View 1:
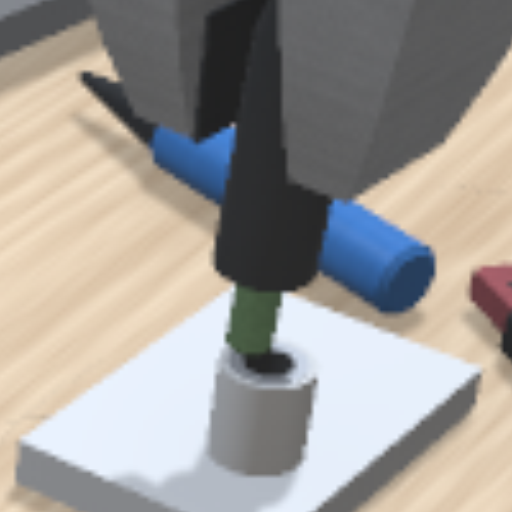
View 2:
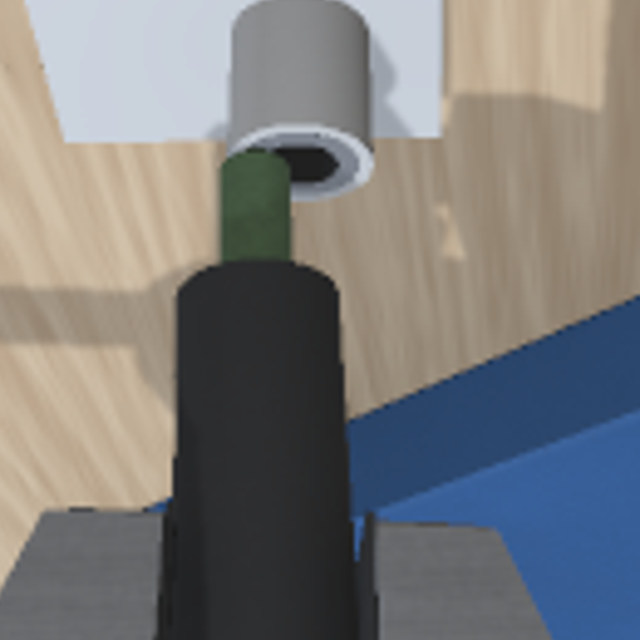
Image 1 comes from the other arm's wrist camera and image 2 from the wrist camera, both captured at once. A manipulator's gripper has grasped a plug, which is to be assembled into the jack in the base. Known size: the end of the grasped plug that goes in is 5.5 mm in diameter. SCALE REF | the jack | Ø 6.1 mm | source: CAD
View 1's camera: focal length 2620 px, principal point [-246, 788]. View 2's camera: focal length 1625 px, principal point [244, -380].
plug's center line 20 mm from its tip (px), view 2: [260, 424]
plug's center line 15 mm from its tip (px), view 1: [270, 233]
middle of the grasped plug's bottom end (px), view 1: [247, 347]
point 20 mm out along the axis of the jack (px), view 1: [293, 206]
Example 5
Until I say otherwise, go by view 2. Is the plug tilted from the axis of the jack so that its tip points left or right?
left
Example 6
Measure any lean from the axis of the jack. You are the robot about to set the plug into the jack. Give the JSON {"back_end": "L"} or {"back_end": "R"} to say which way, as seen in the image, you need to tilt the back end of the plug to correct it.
{"back_end": "L"}
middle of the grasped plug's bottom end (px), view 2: [254, 160]
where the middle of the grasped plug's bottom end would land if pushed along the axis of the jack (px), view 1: [247, 348]
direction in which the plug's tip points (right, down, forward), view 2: [-0.02, -0.66, 0.75]
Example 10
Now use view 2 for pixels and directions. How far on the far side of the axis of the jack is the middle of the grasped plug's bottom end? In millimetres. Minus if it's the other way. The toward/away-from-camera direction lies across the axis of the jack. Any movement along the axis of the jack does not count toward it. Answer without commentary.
-0.8
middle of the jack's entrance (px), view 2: [299, 164]
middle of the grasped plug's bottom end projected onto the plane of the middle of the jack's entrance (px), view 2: [254, 158]
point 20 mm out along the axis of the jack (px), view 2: [298, 427]
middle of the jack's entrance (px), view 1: [268, 362]
